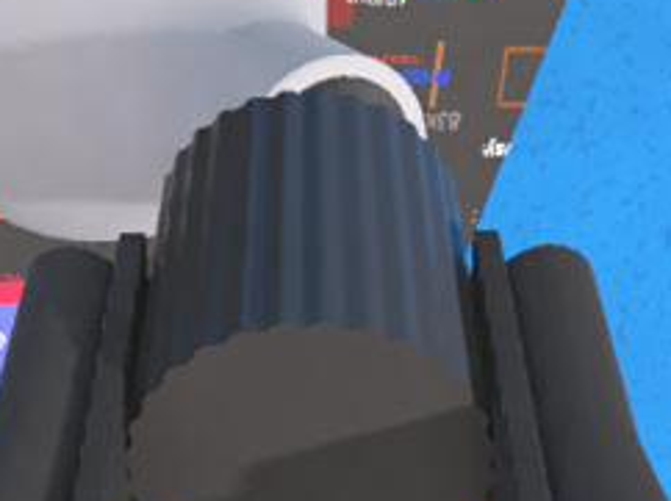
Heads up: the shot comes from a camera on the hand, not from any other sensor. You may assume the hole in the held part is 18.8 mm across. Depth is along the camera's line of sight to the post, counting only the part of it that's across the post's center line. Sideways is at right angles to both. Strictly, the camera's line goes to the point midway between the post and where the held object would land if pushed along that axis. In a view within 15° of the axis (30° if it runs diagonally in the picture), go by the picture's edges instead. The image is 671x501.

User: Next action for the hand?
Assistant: Swing the held part's rear end 29° toward the top of the picture and 13° further from the camera, pivoting on its leading end. Move the held part 4.7 mm toward the top of the picture and 4.7 mm further from the camera. Then guide it straight on.
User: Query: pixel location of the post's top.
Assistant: (335, 162)
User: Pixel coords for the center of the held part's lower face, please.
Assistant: (308, 215)
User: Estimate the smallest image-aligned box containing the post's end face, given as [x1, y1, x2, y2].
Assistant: [237, 56, 427, 265]
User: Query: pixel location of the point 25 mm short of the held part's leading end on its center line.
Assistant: (310, 459)
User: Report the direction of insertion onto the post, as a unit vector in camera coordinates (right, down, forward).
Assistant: [-0.47, -0.18, 0.87]
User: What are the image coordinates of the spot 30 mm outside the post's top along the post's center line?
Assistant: (558, 301)
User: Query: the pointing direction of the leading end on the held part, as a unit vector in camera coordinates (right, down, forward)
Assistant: [0.00, -0.45, 0.90]
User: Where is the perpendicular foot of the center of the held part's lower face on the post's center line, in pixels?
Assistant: (382, 191)
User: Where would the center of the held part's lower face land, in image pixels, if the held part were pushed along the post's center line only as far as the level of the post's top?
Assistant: (264, 184)
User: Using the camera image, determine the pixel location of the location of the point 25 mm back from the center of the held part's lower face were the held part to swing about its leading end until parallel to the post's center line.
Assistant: (498, 349)
